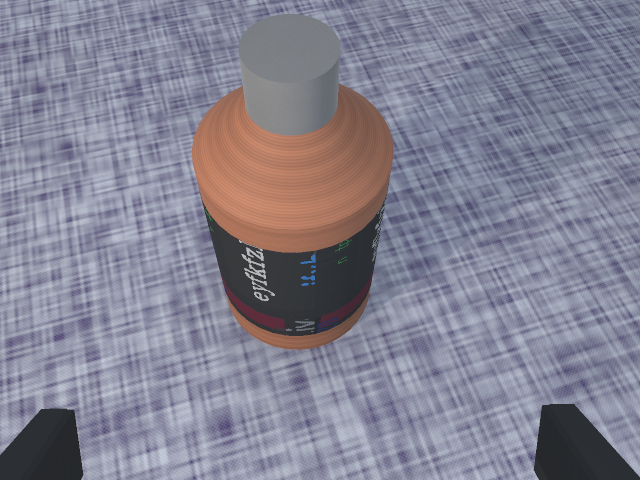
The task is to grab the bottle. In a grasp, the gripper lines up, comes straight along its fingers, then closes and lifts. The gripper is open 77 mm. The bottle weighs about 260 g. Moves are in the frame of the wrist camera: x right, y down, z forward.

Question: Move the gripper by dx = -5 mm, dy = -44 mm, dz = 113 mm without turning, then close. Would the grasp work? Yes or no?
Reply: Yes

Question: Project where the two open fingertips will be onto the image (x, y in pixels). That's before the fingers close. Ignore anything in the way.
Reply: [191, 211] and [409, 210]

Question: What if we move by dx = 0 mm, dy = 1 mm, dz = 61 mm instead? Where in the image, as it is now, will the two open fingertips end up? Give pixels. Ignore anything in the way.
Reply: [169, 368] and [456, 366]

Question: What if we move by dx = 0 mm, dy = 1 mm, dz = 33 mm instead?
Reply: [137, 395] and [482, 392]
